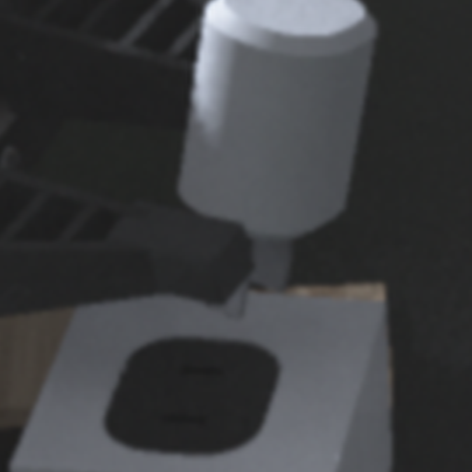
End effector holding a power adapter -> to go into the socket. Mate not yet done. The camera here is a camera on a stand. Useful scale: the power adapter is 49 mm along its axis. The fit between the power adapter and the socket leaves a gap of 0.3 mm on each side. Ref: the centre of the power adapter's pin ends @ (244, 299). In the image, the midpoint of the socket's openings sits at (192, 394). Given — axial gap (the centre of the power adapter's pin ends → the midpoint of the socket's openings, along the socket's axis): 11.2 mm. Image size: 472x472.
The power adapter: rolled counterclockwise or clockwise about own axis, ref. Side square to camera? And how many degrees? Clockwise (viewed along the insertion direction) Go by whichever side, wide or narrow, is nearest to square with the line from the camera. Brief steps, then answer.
Across its tip, its midline runs from (227, 292) to (262, 306)
Square to the camera, that would run from (224, 295) to (265, 302)
So it's rolled about 27° clockwise
Final answer: clockwise, 27°
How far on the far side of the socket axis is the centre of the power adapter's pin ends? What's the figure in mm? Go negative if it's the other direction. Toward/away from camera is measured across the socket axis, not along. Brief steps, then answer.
Tip at (244, 299), socket at (192, 394)
Gap along the axis ≈ 11.2 mm
Pushed straight in, it lands at (249, 358)
Its miss has a component of 31.4 px farther from the camera
Scale that way ≈ 3.74 px/mm
Offset = 31.4 / 3.74 = 8.4 mm
Final answer: +8.4
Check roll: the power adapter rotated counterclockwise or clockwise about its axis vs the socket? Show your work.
Across its tip, its midline runs from (227, 292) to (262, 306)
Matched to the socket, that would run from (225, 294) to (264, 303)
So it's rolled about 20° clockwise
Final answer: clockwise
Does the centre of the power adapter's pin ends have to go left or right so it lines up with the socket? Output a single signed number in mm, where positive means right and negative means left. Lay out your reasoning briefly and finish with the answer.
Tip at (244, 299), socket at (192, 394)
Gap along the axis ≈ 11.2 mm
Pushed straight in, it lands at (249, 358)
Its miss has a component of 58.8 px right
Scale that way ≈ 6.47 px/mm
Offset = 58.8 / 6.47 = 9.1 mm
Final answer: -9.1
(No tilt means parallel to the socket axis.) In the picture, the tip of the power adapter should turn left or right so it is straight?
right
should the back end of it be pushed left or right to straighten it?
left
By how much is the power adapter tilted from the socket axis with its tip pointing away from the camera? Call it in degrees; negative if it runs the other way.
-7
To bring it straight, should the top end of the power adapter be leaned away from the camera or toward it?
Lean it 7 degrees toward the camera.
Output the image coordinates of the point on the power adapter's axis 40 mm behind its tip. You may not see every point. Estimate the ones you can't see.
(285, 59)
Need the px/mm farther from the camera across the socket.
3.8
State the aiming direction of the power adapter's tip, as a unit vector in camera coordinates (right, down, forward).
[-0.16, 0.85, 0.50]
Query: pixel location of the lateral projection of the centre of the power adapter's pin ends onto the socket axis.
(187, 334)
